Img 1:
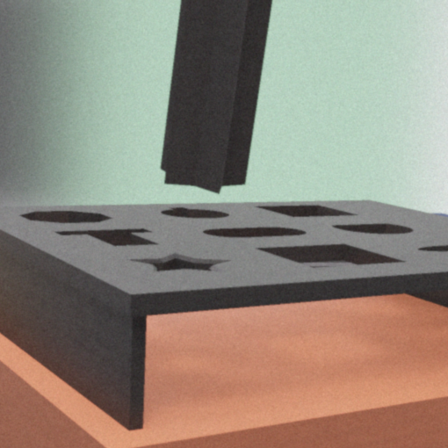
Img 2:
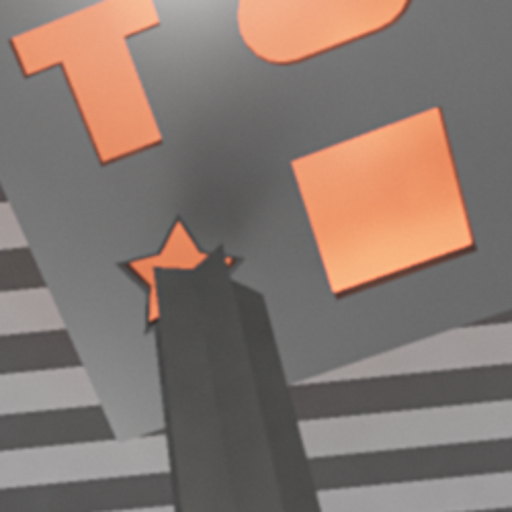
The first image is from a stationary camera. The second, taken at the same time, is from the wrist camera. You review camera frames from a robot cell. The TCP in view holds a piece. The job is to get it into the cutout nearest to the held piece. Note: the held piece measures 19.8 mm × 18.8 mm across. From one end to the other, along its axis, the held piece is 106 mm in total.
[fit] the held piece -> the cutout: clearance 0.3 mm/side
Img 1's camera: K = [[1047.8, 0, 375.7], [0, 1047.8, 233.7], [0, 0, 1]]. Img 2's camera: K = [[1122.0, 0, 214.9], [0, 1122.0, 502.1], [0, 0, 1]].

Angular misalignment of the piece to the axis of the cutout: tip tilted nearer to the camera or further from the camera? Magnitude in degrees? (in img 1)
further, 9 degrees
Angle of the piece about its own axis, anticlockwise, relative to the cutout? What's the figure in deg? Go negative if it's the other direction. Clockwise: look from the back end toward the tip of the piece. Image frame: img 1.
-20
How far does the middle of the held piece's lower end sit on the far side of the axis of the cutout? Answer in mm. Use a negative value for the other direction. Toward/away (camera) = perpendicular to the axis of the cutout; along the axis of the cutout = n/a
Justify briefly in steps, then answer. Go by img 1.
Img 1: tip at [199, 180], cutout at [182, 263]
Img 2: tip at [202, 296], cutout at [181, 281]
Let g be the gap along the axis, d the offset away from img 1's camera, and s the offset to the right in img 1
s ≈ 3.2 mm
In img 1 it looks 18.8 mm out along the axis: 0.98 g + 0.18 d = 18.8
In img 2 it looks 2.6 mm out along the axis: 0.32 g - 0.94 d + 0.11 s = 2.6
Solving: g = 18.5 mm, d = 3.9 mm
Answer: 3.9
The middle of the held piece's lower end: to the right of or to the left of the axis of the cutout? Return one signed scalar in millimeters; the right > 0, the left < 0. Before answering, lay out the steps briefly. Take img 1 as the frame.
Tip at [199, 180], cutout at [182, 263]
Gap along the axis ≈ 18.4 mm
Pushed straight in, it lands at [196, 260]
Its miss has a component of 14.2 px to the right
Scale that way ≈ 4.49 px/mm
Offset = 14.2 / 4.49 = 3.2 mm
Answer: 3.2
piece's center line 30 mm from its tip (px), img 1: [217, 48]
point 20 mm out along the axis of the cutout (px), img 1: [185, 174]
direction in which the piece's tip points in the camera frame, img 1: [-0.18, 0.94, 0.29]
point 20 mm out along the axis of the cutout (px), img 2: [182, 319]
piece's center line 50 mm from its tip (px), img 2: [236, 478]
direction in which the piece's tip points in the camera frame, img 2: [-0.10, -0.64, 0.77]
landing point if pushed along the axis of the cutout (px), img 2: [200, 263]
